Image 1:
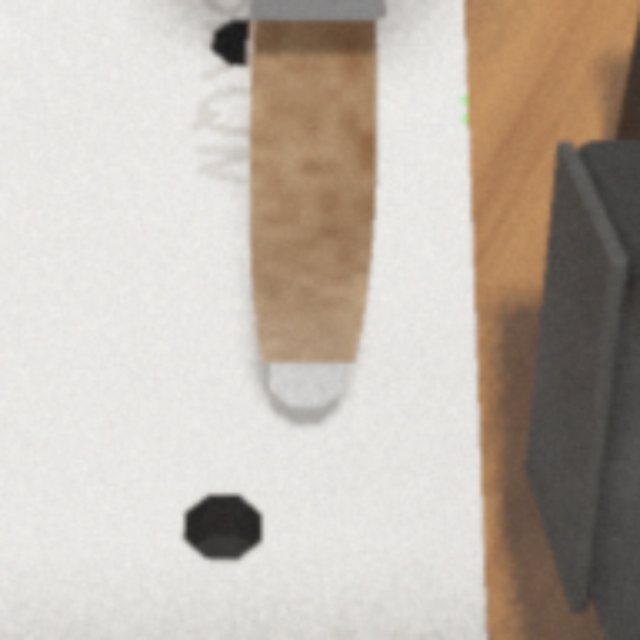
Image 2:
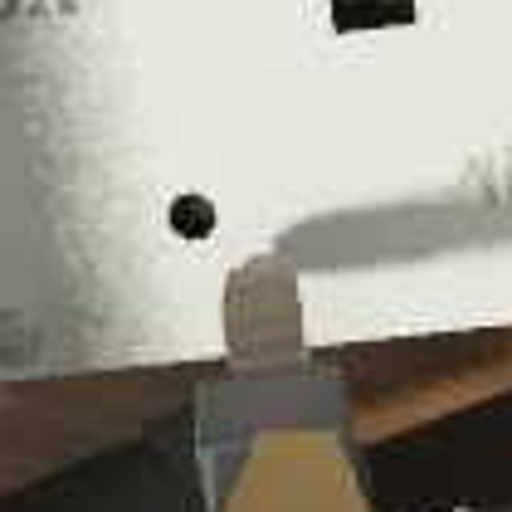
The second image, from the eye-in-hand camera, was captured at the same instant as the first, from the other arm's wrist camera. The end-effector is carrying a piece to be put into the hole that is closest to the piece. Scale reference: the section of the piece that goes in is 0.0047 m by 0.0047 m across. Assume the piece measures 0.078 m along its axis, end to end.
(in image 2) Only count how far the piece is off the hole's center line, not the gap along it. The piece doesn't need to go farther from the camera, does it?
No, it doesn't.
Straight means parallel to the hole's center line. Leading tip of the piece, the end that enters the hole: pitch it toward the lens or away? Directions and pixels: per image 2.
Toward the lens
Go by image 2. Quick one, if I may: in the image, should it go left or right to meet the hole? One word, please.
left
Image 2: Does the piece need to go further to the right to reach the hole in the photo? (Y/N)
N
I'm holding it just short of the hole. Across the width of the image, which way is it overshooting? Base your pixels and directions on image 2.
To the right.
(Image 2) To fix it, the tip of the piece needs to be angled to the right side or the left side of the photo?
It needs to be angled to the right side.
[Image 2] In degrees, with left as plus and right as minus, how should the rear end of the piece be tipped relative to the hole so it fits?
+3.0°
